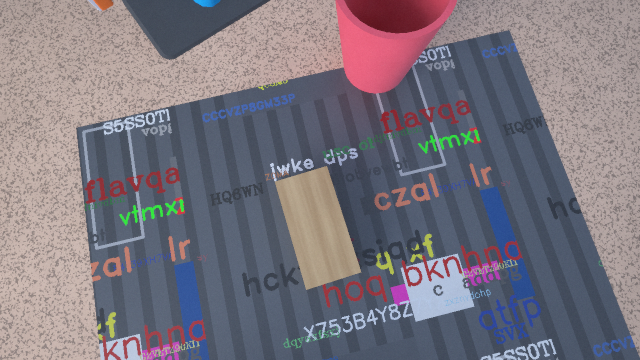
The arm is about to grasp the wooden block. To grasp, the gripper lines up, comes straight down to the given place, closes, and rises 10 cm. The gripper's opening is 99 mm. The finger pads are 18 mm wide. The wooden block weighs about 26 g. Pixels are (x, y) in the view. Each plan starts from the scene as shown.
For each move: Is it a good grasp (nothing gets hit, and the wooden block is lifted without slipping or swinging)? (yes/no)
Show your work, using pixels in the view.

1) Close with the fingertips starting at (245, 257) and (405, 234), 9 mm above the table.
Way in: clear.
The fingers overlap it by 10 mm from their tips.
Width at the pads: 36 mm
Once gripped, the pads press on it about 5° from head-on.
Weight: about 26 g
Center of mass: (317, 227), 12 mm horizontally from the middle of where it's gripped
The pads can hold that.
Answer: yes

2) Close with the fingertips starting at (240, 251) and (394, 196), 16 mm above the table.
Way in: clear.
The fingers overlap it by 4 mm from their tips.
Width at the pads: 33 mm
Once gripped, the pads press on it head-on.
Weight: about 26 g
Center of mass: (317, 227), 2 mm horizontally from the middle of where it's gripped
The pads can hold that.
Answer: yes

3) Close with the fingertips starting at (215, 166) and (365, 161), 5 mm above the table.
Way in: clear.
The fingers overlap it by 14 mm from their tips.
They meet a corner or a slope.
That's too steep for friction to hold.
Answer: no

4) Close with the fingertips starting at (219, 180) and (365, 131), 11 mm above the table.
Way in: clear.
Between the pads: nothing. They close 5 mm to the side of it.
Answer: no

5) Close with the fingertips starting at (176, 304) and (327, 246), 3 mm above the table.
Way in: a finger hits the wooden block at (322, 229).
Answer: no

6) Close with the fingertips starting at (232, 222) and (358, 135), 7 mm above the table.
Way in: a finger hits the cup at (397, 38).
Answer: no
